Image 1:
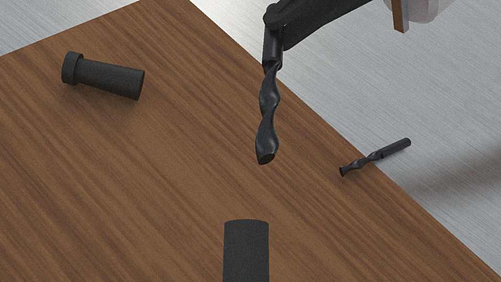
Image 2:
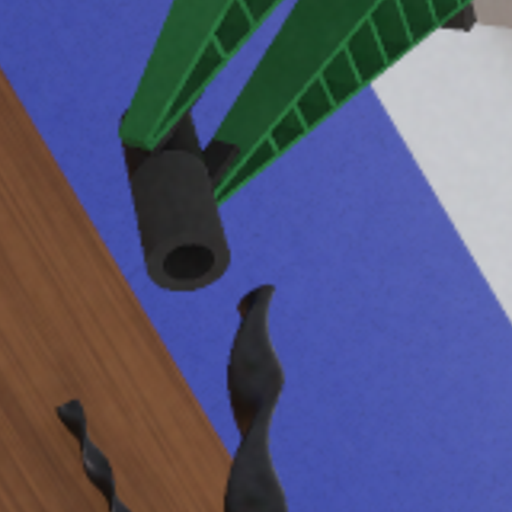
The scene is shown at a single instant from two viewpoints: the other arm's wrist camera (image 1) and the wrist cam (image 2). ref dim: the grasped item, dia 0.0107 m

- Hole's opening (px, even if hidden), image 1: [246, 224]
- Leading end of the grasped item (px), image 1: [266, 159]
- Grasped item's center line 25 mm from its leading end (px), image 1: [269, 113]
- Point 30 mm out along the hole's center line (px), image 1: [247, 158]
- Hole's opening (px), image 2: [188, 262]
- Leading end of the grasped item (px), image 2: [255, 298]
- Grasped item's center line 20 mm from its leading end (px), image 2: [255, 382]
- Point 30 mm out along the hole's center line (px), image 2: [213, 368]
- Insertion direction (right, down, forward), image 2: [-0.21, -0.75, 0.62]
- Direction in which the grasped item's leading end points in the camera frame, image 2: [0.00, -0.77, 0.63]
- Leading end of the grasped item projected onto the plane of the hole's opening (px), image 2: [231, 214]
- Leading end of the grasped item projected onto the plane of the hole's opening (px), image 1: [267, 216]

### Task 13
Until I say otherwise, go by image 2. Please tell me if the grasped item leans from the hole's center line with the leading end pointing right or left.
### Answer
Right

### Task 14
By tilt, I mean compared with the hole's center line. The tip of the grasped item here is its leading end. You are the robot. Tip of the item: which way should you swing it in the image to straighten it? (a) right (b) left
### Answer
b

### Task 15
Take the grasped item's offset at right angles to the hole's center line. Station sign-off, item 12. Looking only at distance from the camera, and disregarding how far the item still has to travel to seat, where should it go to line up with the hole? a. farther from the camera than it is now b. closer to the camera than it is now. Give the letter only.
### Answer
a

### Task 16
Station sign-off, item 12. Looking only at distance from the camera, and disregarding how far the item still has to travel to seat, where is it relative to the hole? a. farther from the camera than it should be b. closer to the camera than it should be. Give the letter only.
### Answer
b

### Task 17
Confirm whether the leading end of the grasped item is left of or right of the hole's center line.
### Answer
Right
